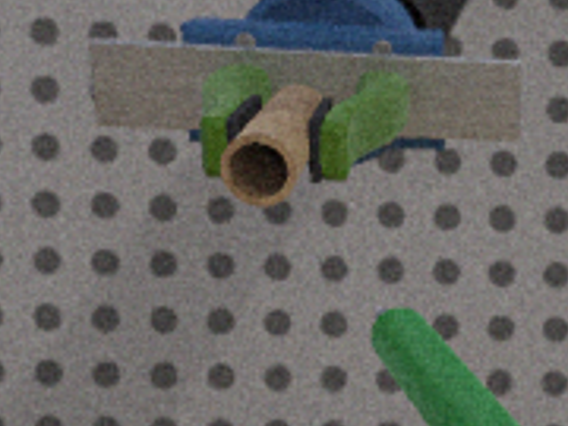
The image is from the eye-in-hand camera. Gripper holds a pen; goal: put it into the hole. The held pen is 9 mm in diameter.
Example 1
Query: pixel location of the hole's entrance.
(258, 170)

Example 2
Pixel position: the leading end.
(378, 309)

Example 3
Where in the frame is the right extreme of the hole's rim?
(287, 169)

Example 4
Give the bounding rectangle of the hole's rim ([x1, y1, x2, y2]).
[229, 142, 288, 197]

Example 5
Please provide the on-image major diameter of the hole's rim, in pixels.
60

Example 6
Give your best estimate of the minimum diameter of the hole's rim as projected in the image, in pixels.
54

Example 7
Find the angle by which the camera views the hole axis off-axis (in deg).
14

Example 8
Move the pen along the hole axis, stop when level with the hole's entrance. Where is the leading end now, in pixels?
(385, 264)

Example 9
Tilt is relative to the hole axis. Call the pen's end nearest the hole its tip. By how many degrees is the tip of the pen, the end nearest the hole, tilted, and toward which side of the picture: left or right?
15° to the left

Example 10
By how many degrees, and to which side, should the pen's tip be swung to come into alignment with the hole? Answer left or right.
15 degrees, right

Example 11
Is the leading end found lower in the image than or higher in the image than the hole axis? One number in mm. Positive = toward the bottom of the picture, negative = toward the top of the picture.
+18
